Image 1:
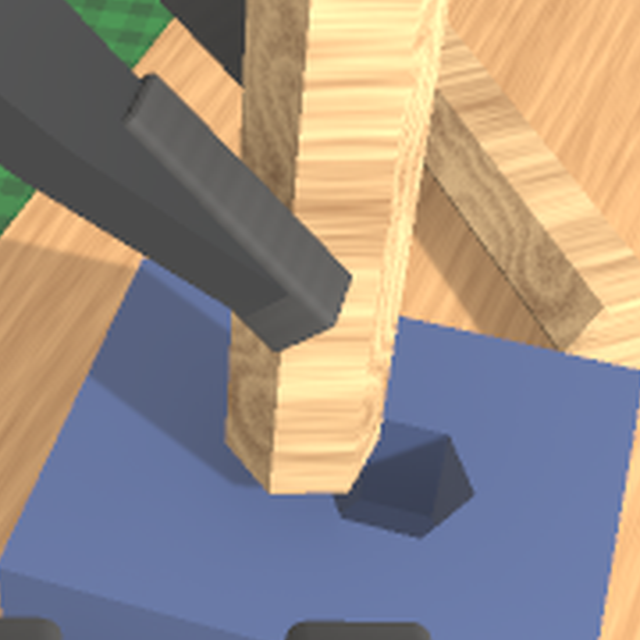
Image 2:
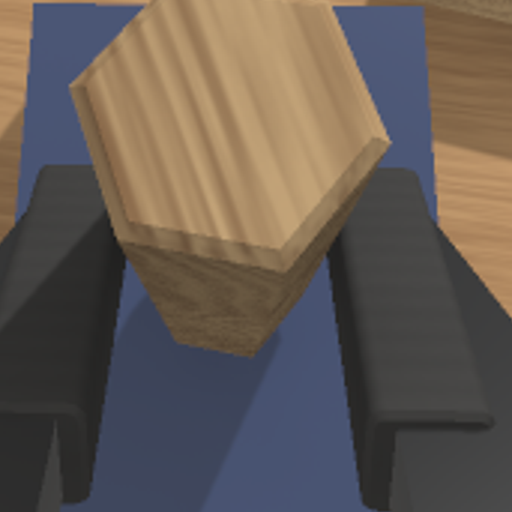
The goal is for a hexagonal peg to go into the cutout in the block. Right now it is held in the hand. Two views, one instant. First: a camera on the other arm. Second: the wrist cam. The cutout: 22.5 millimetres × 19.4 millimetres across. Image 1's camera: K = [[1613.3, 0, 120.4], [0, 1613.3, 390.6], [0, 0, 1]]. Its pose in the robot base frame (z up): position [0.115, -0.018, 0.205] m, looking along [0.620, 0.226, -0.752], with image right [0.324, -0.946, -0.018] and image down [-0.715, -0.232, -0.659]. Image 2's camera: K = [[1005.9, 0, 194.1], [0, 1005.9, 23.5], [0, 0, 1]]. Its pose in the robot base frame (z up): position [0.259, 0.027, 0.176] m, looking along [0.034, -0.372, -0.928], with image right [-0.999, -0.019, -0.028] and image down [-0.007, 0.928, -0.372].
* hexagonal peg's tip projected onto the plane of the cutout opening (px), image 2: (226, 285)

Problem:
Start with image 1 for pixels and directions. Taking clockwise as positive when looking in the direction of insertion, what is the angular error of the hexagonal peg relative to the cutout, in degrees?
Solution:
-20°

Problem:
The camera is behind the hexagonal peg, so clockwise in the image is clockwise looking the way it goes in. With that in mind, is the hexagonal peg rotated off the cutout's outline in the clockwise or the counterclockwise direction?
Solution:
It's rotated off in the counterclockwise direction.

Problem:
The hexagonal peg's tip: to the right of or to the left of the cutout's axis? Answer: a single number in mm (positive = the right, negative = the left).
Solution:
-14

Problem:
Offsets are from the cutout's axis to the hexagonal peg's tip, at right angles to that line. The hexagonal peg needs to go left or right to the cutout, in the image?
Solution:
Right
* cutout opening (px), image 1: (396, 475)
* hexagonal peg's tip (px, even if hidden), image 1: (301, 445)
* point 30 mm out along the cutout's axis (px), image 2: (220, 139)
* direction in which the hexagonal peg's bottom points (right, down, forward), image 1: [0.02, 0.66, 0.75]
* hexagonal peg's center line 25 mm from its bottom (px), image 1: (314, 323)
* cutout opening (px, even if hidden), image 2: (221, 192)

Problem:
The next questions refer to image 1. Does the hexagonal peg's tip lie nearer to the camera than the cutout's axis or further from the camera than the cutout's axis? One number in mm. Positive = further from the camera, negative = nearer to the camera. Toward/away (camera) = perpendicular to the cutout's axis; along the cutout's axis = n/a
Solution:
1
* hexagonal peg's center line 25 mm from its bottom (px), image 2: (226, 255)
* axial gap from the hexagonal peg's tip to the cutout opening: 3 mm
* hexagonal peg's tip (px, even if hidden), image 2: (226, 283)
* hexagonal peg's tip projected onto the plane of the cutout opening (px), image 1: (300, 457)

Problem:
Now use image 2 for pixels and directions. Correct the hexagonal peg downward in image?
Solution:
No

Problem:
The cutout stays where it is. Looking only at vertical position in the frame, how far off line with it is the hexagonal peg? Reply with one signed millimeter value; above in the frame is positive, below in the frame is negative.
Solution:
-14 mm
